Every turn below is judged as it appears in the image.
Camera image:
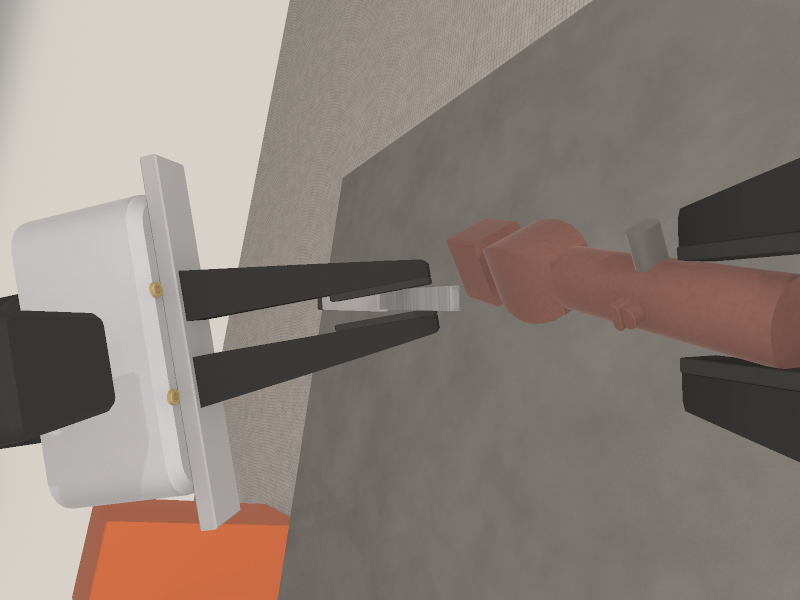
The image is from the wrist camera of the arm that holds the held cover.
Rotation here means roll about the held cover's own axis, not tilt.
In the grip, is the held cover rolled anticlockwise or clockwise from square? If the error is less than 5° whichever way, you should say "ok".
anticlockwise
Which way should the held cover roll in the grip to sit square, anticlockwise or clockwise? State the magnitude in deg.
26.5° clockwise
